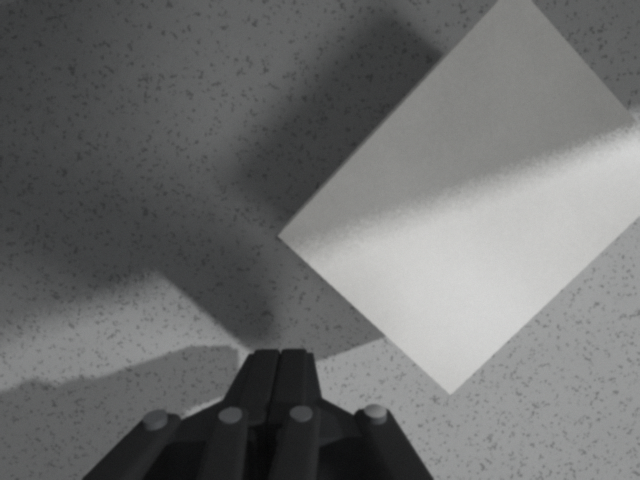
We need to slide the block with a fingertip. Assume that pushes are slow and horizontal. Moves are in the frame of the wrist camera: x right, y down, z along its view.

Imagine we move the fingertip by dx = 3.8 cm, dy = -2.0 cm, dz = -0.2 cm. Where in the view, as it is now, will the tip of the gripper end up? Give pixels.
(409, 311)

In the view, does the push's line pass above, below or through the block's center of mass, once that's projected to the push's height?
Below it

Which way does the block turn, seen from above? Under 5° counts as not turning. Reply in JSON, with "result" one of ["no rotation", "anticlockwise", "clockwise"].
{"result": "anticlockwise"}
